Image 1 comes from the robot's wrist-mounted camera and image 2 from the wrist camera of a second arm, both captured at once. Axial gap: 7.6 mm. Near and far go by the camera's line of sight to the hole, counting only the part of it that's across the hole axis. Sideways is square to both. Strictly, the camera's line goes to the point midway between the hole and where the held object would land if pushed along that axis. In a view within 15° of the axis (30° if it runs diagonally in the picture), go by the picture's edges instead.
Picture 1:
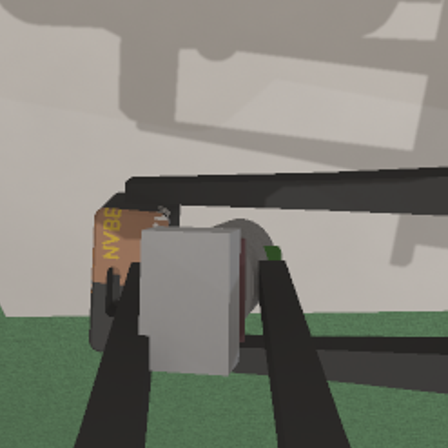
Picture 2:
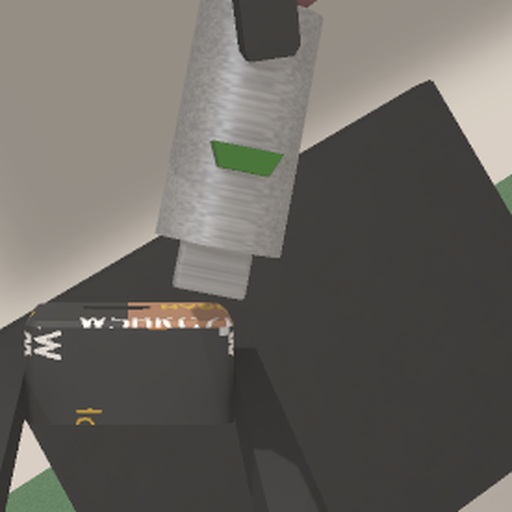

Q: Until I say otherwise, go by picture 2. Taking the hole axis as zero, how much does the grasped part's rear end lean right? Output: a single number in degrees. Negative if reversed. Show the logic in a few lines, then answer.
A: Tip at [208, 293]
30 mm back along its center line: [248, 78]
If it were straight, that would be at [207, 72]
The difference has a component of 41.8 px right
At about 7.28 px/mm, that's 41.8 / 7.28 = 5.7 mm
Its rear end leans asin(5.7 / 30) = 11° that way, so its tip points left
=> 11

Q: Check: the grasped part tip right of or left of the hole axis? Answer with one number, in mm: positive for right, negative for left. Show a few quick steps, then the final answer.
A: Tip at [208, 293], hole at [117, 307]
Gap along the axis ≈ 7.6 mm
Pushed straight in, it lands at [208, 349]
Its miss has a component of 90.1 px right
Scale that way ≈ 6.56 px/mm
Offset = 90.1 / 6.56 = 13.7 mm
=> 13.7

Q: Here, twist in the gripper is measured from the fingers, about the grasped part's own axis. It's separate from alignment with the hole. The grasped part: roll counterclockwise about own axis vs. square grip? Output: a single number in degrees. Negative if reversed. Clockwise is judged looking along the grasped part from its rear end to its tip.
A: -2

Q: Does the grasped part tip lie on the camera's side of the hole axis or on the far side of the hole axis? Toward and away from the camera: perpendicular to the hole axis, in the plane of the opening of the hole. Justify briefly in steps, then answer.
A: Picture 2: tip at [208, 293], hole at [117, 307]
Picture 1: tip at [245, 259], hole at [112, 291]
Let g be the gap along the axis, d the offset away from picture 2's camera, and s the offset to the right in picture 2
s ≈ 13.7 mm
In picture 2 it looks 1.9 mm out along the axis: 0.98 g + 0.19 d - 0.01 s = 1.9
In picture 1 it looks 18.5 mm across the axis (right is positive): -0.86 d - 0.51 s = 18.5
Solving: g = 7.8 mm, d = -29.6 mm
=> Camera's side

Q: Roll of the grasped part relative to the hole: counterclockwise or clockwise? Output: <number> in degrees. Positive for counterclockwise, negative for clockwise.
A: 4

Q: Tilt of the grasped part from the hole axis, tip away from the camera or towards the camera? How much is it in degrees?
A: Towards, 4 degrees

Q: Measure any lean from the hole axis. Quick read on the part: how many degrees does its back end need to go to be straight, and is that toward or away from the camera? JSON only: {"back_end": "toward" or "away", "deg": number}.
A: {"back_end": "toward", "deg": 4}
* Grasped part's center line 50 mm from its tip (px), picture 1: [198, 291]
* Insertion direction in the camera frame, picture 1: [0.15, -0.06, 0.99]
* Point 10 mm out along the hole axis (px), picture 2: [117, 248]
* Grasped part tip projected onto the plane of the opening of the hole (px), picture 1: [248, 248]

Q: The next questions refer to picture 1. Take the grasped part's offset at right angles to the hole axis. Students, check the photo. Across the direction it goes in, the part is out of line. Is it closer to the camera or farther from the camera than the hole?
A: Closer

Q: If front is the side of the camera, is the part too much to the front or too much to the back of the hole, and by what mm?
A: Too much to the front, 24.2 mm.
